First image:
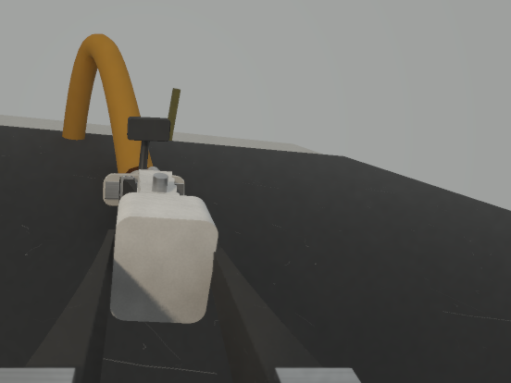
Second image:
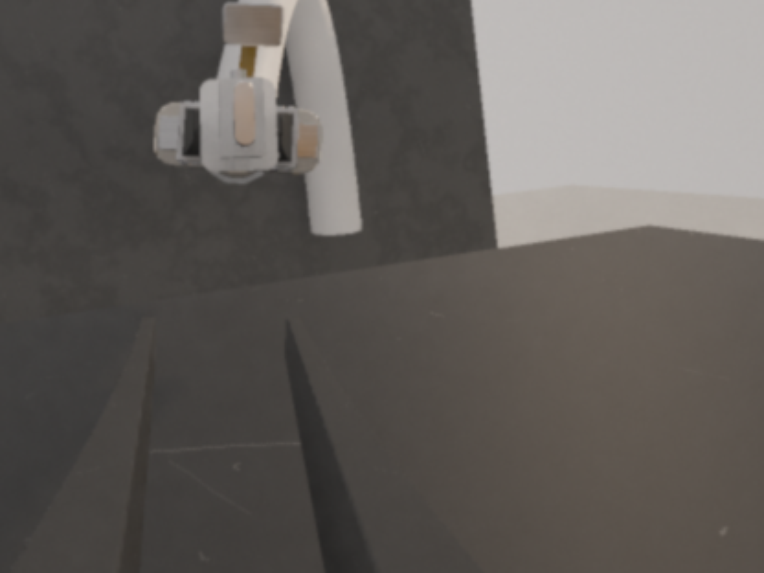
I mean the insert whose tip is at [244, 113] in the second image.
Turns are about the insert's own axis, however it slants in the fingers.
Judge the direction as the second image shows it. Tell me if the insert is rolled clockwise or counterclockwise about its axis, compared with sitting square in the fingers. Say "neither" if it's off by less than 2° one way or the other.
counterclockwise

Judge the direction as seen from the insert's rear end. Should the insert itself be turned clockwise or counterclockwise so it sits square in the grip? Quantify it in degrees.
counterclockwise, 5°

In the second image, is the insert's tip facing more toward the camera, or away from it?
toward

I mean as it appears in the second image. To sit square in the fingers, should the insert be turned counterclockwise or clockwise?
clockwise
